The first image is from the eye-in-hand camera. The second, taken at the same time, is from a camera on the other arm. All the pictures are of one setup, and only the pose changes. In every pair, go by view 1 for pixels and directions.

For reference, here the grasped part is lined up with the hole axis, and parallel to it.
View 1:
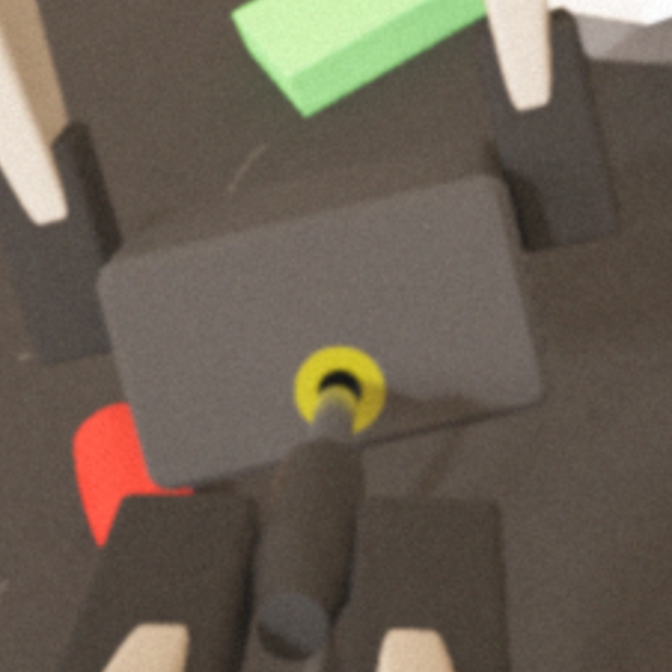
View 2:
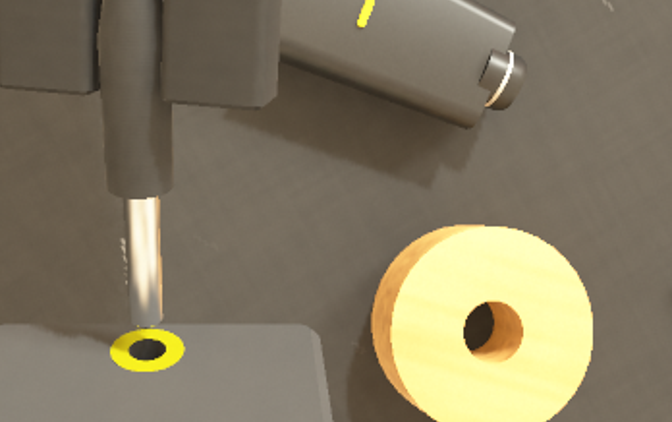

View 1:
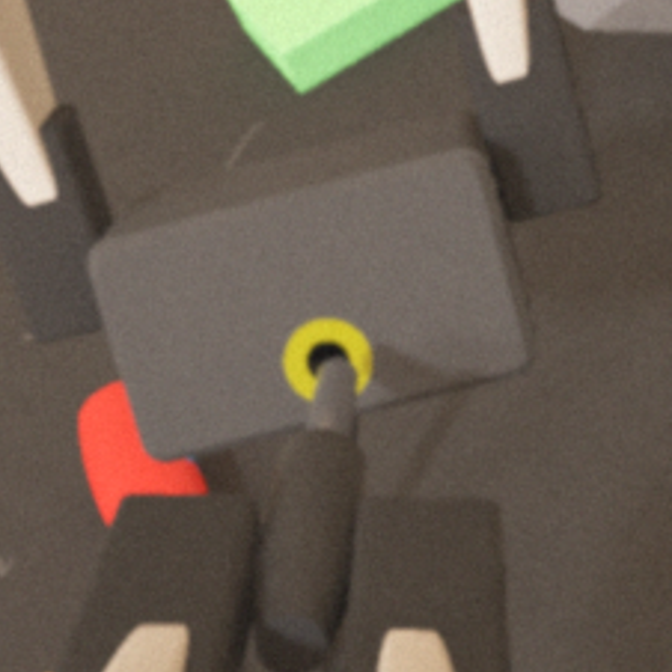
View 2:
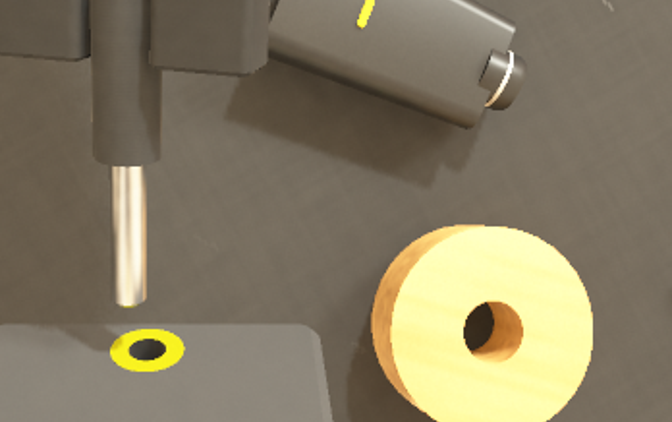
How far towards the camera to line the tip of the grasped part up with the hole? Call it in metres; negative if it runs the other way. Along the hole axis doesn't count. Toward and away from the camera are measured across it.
-0.0016
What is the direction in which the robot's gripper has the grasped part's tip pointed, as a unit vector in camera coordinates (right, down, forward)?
[0.03, -0.20, 0.98]

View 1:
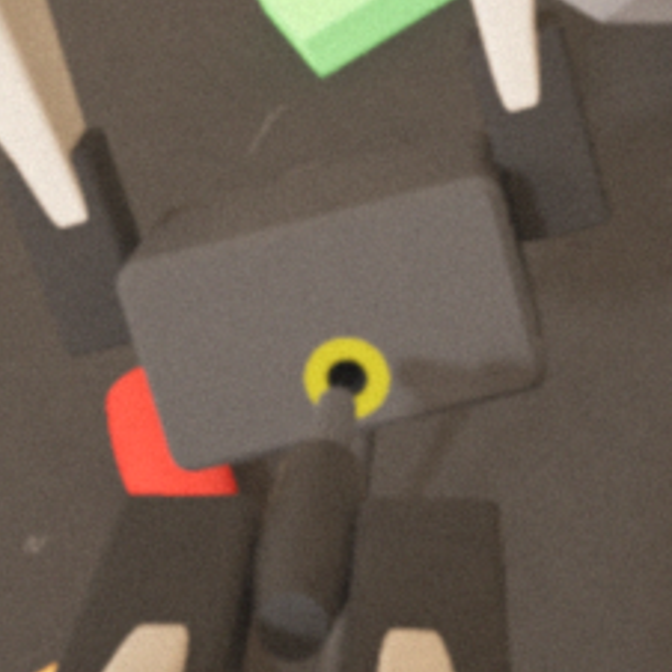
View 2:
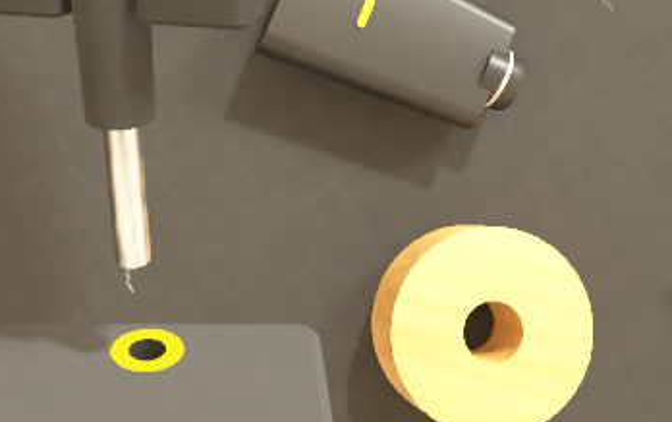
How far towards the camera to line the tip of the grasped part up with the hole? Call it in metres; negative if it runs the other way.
-0.0029
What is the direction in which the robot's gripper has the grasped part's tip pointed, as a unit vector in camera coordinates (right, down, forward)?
[0.02, -0.09, 1.00]
